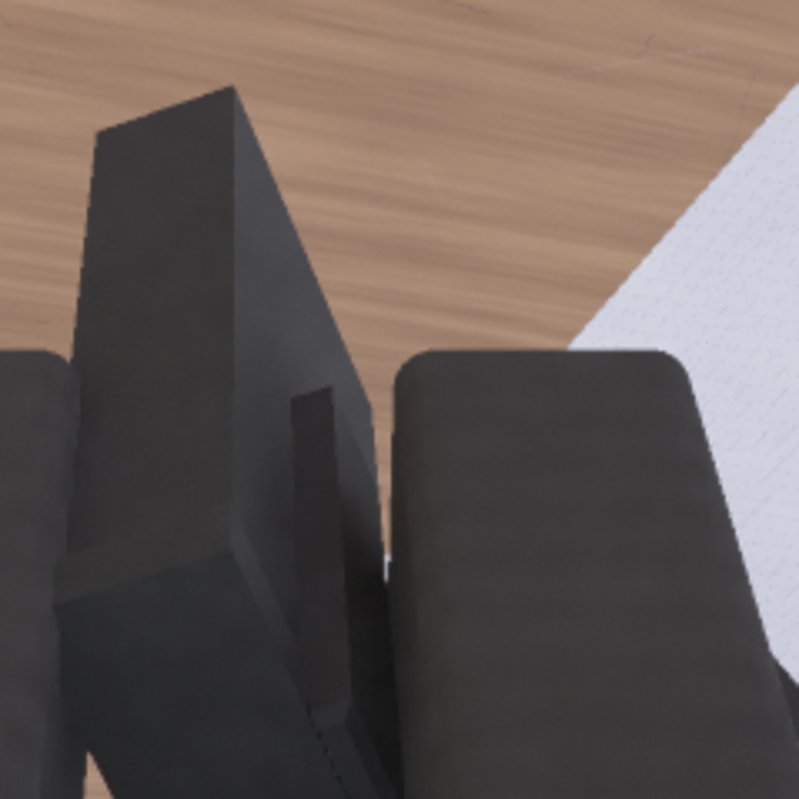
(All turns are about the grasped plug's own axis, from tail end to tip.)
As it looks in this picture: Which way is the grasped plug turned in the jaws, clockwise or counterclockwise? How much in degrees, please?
Counterclockwise, 21°

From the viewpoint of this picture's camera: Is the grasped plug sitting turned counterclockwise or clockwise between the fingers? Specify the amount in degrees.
Counterclockwise, 21°
